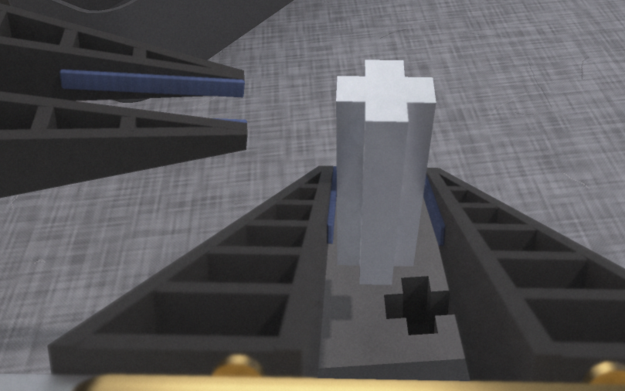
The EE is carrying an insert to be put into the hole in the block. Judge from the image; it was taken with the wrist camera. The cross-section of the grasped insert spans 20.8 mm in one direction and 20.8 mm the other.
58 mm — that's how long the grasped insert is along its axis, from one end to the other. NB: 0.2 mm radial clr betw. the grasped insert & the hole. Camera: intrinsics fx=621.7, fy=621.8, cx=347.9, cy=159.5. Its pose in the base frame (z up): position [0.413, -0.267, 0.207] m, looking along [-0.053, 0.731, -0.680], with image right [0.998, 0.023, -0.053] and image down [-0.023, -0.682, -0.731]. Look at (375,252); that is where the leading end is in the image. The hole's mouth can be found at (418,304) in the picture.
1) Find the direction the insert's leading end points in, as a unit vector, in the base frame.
[-0.06, 0.03, -1.00]

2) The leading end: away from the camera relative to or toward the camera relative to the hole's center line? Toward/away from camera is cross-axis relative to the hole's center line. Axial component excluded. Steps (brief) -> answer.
Leading end at (375,252), hole at (418,304)
Gap along the axis ≈ 29.7 mm
Pushed straight in, it lands at (377,313)
Its miss has a component of 9.5 px toward the camera
Scale that way ≈ 2.74 px/mm
Offset = 9.5 / 2.74 = 3.5 mm
Answer: toward

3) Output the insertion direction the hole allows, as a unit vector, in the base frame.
[0.00, 0.00, -1.00]

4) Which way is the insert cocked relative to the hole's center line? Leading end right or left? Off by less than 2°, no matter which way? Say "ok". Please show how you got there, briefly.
Leading end at (375,252)
50 mm back along its center line: (383,117)
If it were straight, that would be at (369,112)
The difference has a component of 14.1 px right
At about 4.48 px/mm, that's 14.1 / 4.48 = 3.1 mm
Its rear end leans asin(3.1 / 50) = 4° that way, so its leading end points left
Answer: left

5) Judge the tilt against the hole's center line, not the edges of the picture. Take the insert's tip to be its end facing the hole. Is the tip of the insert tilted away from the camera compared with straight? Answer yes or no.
yes

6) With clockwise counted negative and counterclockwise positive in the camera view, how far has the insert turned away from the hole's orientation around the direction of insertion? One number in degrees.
-3°

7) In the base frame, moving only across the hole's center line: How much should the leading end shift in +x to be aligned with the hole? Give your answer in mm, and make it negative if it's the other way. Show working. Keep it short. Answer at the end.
Move right ≈ 12.9 mm, along [1.00, -0.04, 0.00]
Move away from the camera ≈ 3.5 mm, along [0.04, 1.00, 0.00]
x: 12.9 × 1.0 + 3.5 × 0.04 = 13.0 mm
Answer: 13.0

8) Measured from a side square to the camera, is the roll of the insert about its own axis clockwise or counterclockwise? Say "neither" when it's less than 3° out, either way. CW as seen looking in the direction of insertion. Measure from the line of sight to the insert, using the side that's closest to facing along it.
counterclockwise

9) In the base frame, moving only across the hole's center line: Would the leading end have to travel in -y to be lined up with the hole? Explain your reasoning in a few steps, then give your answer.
Move right ≈ 12.9 mm, along [1.00, -0.04, 0.00]
Move away from the camera ≈ 3.5 mm, along [0.04, 1.00, 0.00]
y: 12.9 × -0.04 + 3.5 × 1.0 = 3.0 mm
Answer: no

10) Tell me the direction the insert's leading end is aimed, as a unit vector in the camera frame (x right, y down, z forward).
[-0.01, 0.71, 0.71]

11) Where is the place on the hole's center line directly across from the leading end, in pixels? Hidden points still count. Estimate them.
(421,243)

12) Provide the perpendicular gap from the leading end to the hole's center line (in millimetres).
13.4 mm
